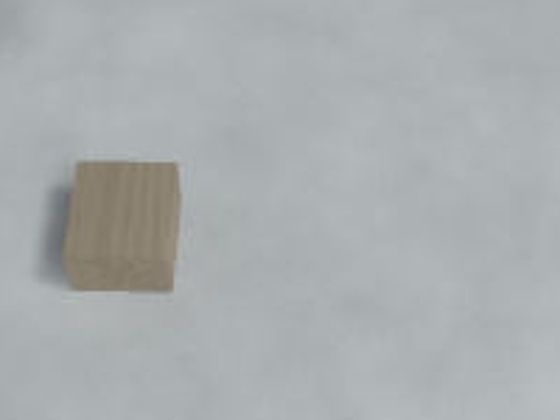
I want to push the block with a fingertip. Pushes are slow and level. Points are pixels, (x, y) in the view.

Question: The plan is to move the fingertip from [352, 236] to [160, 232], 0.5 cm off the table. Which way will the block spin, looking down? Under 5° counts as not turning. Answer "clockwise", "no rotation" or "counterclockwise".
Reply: no rotation
